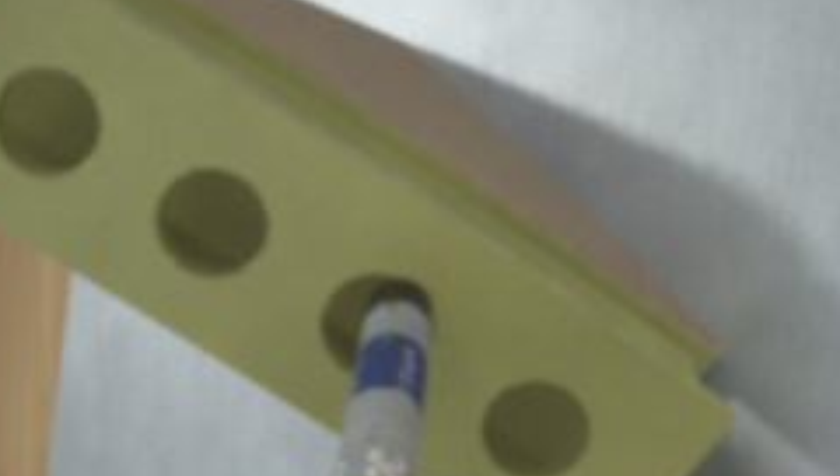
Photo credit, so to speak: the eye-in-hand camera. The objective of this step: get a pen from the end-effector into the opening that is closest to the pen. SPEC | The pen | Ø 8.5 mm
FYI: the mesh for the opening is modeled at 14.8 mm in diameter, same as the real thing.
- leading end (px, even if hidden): (401, 305)
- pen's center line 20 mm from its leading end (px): (391, 369)
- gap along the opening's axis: 0 mm
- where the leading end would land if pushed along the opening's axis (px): (401, 304)
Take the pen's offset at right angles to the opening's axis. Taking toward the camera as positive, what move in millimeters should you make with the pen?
-4 mm
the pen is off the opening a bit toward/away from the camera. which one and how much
toward, 4 mm
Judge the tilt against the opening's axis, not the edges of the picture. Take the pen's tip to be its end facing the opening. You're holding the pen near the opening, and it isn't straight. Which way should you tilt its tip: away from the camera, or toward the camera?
away
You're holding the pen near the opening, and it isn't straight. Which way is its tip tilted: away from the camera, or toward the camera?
toward
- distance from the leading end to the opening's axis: 5 mm
